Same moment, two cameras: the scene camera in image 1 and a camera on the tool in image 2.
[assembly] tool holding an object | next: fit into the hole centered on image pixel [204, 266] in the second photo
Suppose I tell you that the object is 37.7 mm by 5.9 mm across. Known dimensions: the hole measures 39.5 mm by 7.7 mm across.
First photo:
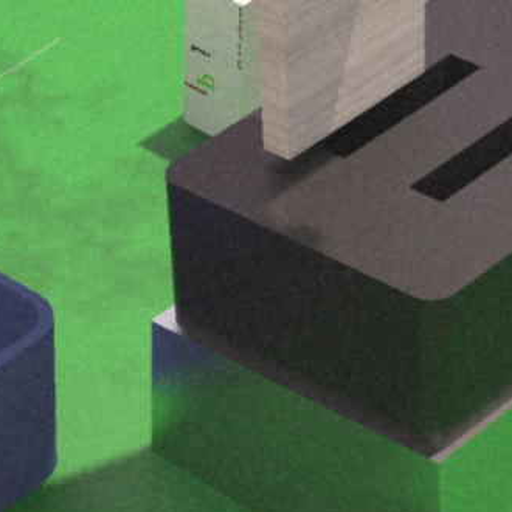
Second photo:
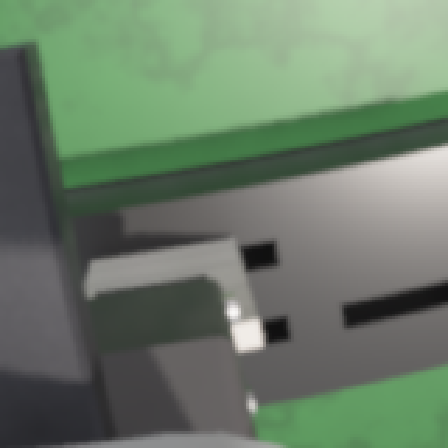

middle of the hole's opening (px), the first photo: [398, 104]
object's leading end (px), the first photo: [345, 110]
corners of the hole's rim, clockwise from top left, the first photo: [311, 144], [450, 53], [482, 67], [344, 158]
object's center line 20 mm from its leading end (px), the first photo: [343, 13]
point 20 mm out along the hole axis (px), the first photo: [397, 9]
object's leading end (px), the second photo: [164, 260]
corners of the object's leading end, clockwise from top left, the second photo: [91, 261], [234, 237], [237, 258], [95, 282]
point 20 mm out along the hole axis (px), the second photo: [208, 290]
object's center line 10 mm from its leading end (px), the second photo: [164, 272]
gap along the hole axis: 2.2 mm
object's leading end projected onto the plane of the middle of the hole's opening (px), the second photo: [164, 258]
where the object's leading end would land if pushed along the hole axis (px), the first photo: [346, 120]

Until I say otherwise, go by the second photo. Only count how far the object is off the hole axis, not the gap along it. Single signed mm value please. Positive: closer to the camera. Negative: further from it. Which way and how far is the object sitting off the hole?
3.2
